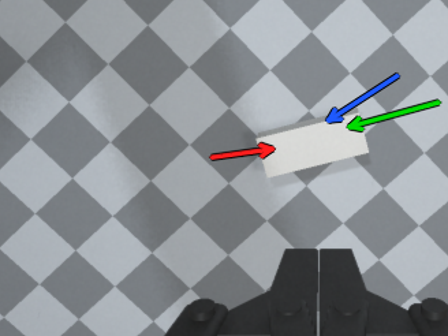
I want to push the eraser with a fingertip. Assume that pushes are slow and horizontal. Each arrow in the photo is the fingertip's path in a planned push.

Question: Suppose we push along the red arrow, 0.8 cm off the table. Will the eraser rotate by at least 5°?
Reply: No
